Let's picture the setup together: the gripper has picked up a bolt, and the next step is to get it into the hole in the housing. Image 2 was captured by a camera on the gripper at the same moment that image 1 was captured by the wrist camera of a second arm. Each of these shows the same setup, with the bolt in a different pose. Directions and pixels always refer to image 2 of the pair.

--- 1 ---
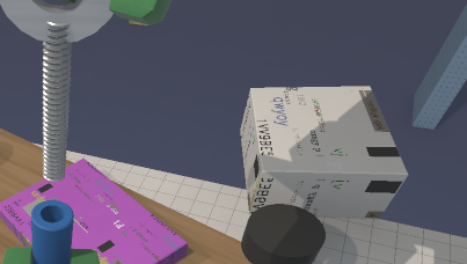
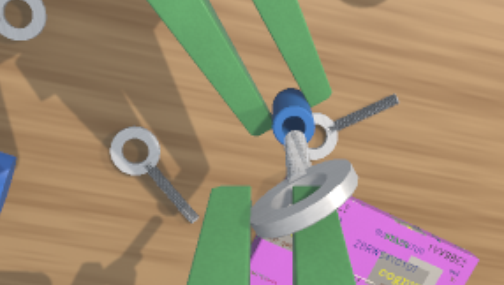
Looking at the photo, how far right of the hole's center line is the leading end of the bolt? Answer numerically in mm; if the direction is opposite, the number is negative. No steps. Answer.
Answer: 0.0
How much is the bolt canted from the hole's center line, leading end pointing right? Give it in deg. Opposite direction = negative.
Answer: 0
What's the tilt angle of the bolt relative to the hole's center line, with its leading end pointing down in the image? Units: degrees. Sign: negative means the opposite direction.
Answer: 0

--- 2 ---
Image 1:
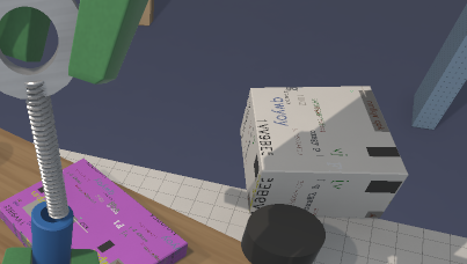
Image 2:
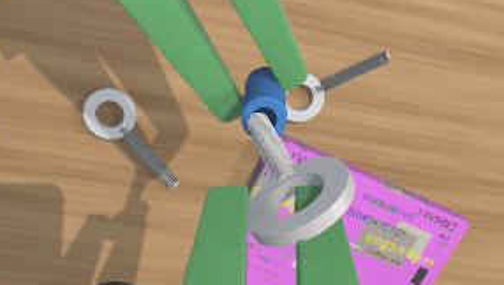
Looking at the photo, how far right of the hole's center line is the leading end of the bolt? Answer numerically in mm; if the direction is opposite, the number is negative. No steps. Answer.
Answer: -1.4
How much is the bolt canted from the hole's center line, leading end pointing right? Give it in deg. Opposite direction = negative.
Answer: -12
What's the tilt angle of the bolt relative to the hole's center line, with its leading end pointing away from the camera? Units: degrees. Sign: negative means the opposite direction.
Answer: 0
